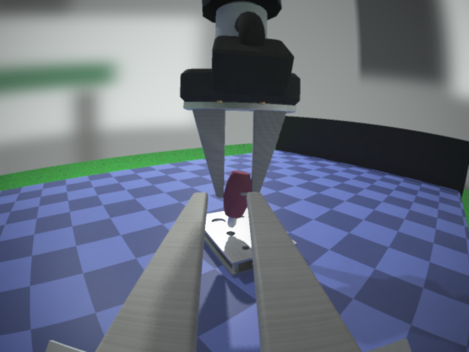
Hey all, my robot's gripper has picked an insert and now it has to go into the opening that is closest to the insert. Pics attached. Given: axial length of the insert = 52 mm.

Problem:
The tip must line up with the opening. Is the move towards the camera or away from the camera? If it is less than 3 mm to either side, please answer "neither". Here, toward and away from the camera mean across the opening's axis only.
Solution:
neither

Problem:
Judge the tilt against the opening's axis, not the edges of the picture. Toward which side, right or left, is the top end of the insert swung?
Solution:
right

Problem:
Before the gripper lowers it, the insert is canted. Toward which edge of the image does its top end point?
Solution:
Right
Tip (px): (231, 226)
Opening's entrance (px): (230, 233)
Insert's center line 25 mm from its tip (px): (235, 201)
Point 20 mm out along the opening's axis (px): (231, 214)
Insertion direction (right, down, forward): [-0.02, 0.96, 0.26]
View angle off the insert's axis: 69 degrees
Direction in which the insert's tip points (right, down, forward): [-0.18, 0.97, 0.17]
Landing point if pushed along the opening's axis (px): (230, 233)
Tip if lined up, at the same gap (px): (230, 226)
